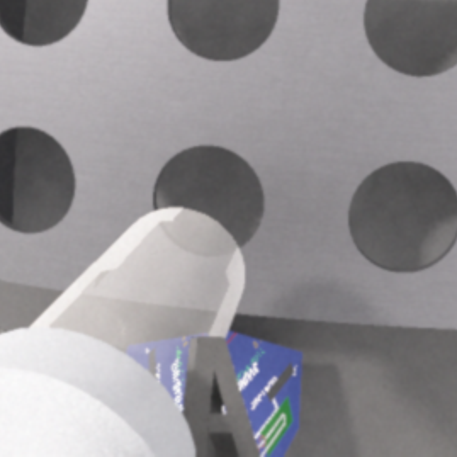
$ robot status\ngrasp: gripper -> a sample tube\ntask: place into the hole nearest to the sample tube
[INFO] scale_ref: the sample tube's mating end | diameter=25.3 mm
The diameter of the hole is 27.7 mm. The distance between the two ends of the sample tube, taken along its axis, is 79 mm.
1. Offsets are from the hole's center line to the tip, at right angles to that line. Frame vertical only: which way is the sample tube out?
Toward the bottom

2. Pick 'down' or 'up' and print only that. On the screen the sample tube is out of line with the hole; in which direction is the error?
down

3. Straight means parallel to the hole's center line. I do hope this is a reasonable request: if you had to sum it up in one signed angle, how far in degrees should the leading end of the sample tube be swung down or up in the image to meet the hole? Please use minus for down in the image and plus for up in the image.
-4.3°
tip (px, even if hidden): [181, 269]
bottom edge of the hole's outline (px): [209, 256]
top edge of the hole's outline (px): [207, 145]
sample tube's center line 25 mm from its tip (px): [151, 316]

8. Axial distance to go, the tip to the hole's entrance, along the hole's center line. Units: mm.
Hard to tell when looking along the axis: about 36 to 56 mm. A look from the side would settle it.
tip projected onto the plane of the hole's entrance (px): [214, 230]
